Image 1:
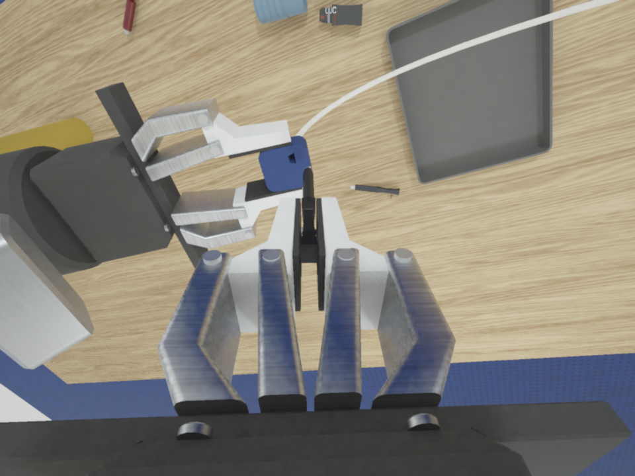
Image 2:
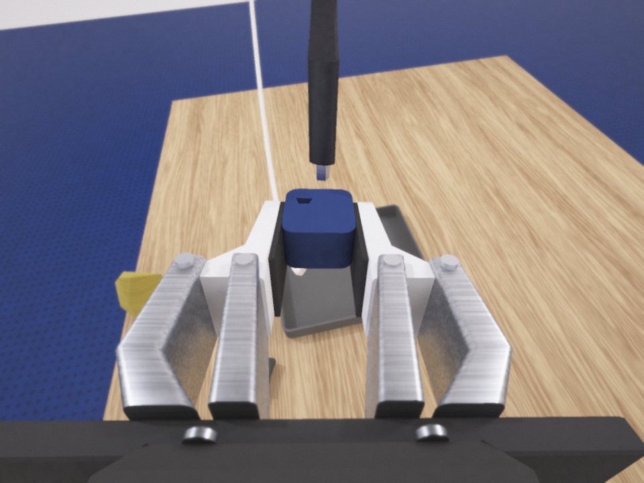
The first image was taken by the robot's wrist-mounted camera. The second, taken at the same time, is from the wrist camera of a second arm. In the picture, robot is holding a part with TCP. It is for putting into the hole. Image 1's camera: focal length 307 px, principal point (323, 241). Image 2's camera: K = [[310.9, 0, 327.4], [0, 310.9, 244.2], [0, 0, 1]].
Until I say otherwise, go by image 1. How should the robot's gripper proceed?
Roll the part 11° anticlockwise, as seen from its rear end. Move the part 8.8 mm to the left and 4.1 mm nearer to the camera. Then guide it straight in.

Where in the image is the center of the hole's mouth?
(292, 158)

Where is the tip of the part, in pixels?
(308, 170)

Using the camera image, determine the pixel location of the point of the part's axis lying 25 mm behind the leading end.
(308, 192)

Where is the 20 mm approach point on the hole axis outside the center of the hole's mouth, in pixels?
(290, 174)

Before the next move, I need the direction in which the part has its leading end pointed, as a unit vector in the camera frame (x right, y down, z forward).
[-0.04, -0.59, 0.81]

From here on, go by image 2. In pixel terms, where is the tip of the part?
(321, 178)

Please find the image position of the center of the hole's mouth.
(304, 200)

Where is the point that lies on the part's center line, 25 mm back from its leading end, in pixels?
(322, 106)

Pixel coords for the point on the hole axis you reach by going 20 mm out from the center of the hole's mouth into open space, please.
(302, 146)

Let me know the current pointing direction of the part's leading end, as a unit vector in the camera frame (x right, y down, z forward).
[-0.03, 0.75, 0.66]

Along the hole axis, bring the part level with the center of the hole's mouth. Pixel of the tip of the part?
(321, 189)

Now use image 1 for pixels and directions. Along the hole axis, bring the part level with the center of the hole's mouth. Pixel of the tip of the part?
(308, 167)

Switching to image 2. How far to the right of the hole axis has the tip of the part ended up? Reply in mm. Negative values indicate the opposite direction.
6.4

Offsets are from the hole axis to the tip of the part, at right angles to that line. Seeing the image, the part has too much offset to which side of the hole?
The right
